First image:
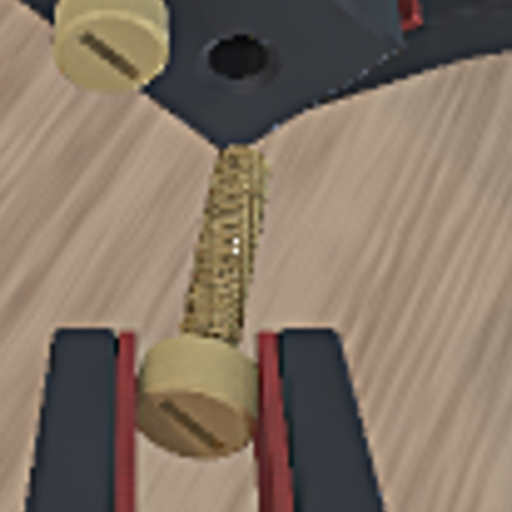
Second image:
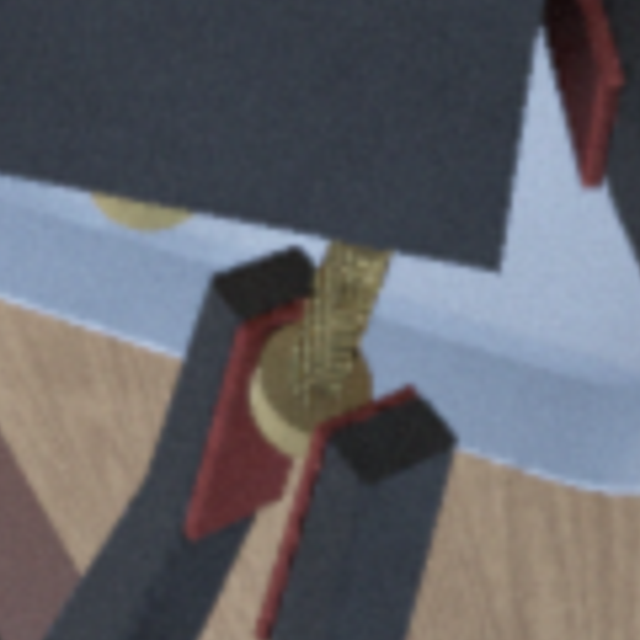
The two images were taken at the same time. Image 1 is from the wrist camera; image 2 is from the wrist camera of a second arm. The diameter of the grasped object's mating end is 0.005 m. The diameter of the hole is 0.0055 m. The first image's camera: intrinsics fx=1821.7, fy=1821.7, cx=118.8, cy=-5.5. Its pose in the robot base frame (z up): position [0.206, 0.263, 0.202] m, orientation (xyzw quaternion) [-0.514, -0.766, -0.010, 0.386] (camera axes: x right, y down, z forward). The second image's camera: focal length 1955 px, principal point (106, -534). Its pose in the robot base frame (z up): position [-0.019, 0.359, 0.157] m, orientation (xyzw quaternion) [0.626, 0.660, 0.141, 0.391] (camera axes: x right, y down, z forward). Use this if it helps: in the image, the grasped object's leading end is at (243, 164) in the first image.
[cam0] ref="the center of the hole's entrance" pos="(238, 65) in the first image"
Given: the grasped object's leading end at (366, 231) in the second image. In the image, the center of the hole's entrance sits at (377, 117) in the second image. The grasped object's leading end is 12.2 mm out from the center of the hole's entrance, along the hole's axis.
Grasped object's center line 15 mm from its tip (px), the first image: (216, 299)
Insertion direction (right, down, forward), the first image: [0.00, -0.66, 0.75]
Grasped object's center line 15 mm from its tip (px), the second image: (331, 331)
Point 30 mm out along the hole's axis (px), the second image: (349, 386)
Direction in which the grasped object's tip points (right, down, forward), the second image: [0.10, -0.78, -0.62]
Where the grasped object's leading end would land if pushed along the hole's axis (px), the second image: (378, 115)
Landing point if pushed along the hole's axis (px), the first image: (237, 66)
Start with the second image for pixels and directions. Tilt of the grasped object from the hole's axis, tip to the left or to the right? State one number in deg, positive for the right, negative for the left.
7
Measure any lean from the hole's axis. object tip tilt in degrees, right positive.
7
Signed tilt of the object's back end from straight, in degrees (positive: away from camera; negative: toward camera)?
+8°
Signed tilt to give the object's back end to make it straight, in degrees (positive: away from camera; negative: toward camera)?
-8°
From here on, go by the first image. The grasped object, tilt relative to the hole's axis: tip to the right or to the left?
Right
